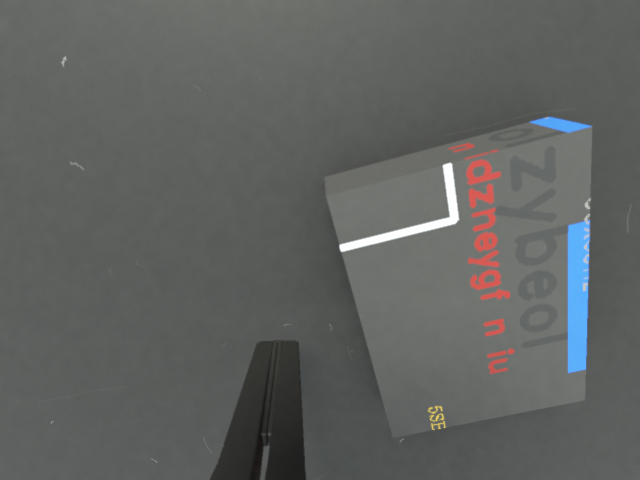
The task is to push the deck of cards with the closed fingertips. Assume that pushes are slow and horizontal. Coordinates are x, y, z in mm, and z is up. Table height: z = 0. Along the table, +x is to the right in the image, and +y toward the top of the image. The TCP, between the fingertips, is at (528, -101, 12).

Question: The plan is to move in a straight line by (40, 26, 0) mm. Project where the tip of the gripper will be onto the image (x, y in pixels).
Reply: (425, 265)

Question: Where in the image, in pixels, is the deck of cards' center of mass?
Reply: (462, 295)

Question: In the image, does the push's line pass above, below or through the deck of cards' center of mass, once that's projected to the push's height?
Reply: Above it

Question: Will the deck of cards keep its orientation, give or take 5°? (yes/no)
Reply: no
